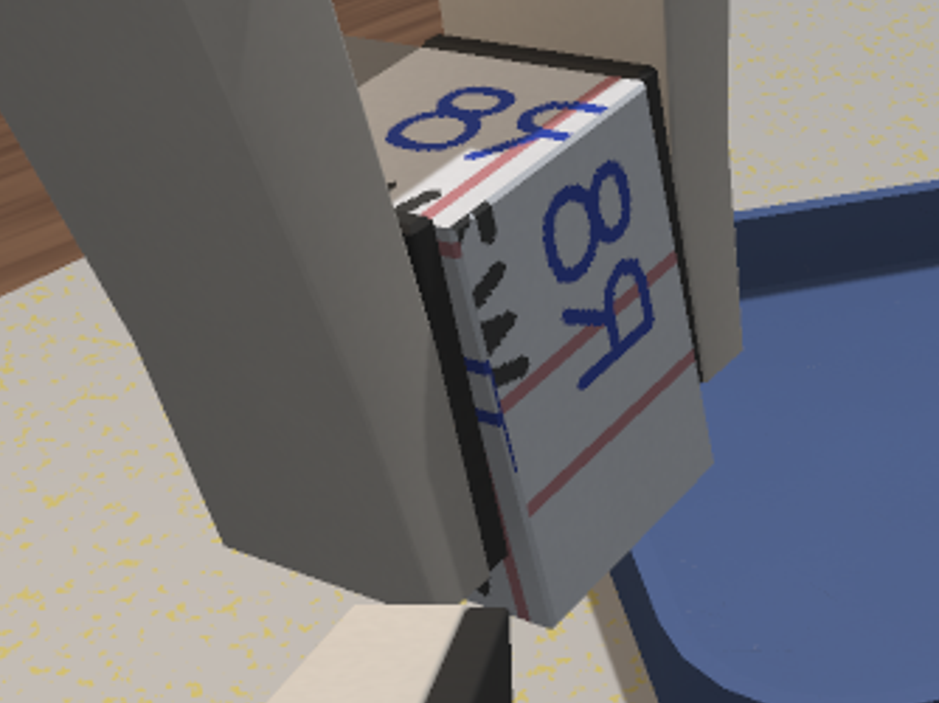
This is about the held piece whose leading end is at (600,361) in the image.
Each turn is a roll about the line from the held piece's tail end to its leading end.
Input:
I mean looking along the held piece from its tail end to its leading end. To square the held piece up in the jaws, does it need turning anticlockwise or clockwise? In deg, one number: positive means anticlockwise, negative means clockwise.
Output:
2.4

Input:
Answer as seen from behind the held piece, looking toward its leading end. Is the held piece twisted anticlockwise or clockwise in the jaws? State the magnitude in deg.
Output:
Clockwise, 2.4°

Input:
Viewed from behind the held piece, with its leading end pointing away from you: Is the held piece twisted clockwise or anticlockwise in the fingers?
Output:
Clockwise

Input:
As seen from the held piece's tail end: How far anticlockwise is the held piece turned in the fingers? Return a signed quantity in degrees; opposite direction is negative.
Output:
-2.4
